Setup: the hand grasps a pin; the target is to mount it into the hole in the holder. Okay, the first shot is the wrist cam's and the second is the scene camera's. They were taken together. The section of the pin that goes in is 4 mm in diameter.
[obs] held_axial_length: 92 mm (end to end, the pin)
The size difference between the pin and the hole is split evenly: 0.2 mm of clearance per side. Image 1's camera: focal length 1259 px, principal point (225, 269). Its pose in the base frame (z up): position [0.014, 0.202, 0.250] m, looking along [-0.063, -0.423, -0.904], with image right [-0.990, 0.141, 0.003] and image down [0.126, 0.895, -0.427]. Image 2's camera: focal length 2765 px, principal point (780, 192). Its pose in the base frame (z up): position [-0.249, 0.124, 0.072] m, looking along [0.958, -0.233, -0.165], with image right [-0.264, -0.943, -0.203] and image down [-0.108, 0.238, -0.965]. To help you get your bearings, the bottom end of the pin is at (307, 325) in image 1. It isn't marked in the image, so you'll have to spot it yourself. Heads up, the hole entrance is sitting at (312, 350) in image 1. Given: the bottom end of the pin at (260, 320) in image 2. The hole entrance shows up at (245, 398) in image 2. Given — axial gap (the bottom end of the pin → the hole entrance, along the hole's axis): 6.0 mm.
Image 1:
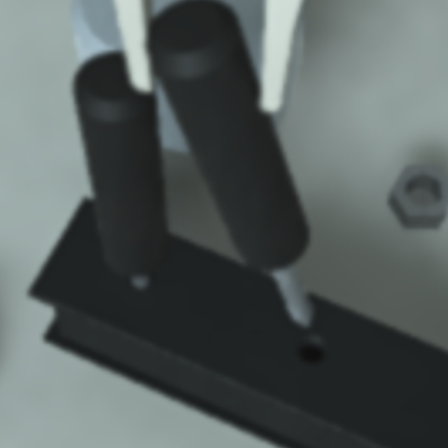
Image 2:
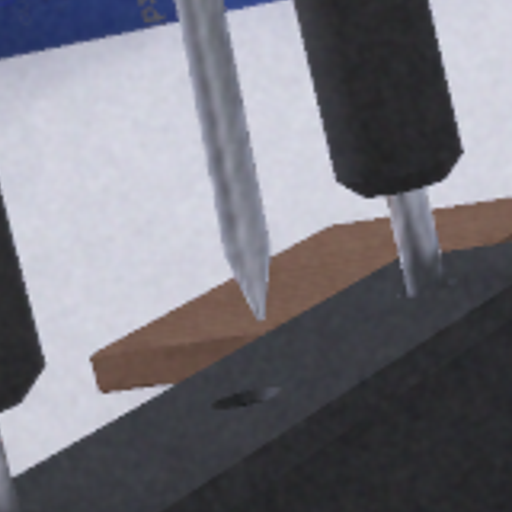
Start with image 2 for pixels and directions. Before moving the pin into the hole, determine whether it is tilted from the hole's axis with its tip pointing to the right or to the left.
left

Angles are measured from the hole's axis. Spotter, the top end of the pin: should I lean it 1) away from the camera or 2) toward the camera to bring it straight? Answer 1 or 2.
2

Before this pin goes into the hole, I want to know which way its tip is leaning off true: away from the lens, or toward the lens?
Toward the lens

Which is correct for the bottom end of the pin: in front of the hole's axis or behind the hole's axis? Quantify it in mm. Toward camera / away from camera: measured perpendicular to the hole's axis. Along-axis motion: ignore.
1 mm behind

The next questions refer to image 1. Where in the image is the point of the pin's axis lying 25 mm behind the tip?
(283, 266)

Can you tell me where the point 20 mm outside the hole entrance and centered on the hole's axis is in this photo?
(319, 308)

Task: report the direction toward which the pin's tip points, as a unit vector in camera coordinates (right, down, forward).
[0.22, 0.44, 0.87]

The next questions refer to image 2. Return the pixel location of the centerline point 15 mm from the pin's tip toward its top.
(227, 146)

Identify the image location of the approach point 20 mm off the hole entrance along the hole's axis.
(189, 168)

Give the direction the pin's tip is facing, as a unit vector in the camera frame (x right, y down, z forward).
[0.20, 0.98, -0.06]

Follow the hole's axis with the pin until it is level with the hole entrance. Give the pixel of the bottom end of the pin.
(277, 388)

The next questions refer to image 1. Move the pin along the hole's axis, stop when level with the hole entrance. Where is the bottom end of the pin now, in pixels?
(305, 337)
